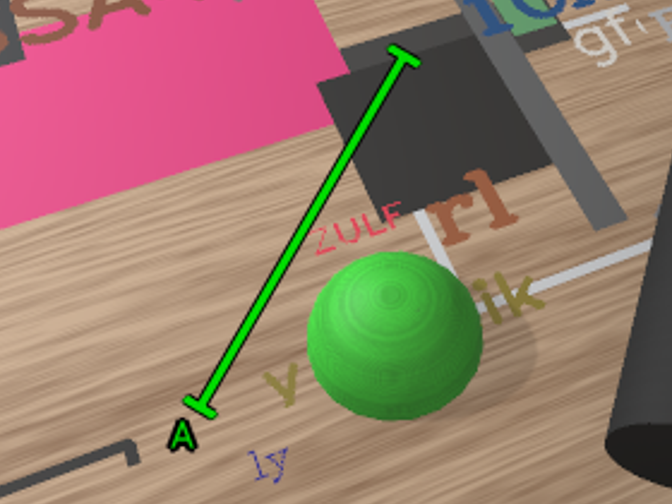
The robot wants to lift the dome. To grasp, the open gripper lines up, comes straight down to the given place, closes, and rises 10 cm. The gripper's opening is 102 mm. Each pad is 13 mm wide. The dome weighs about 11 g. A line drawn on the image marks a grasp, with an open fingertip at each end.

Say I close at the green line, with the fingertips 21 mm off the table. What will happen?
The fingers miss it, and close on air.
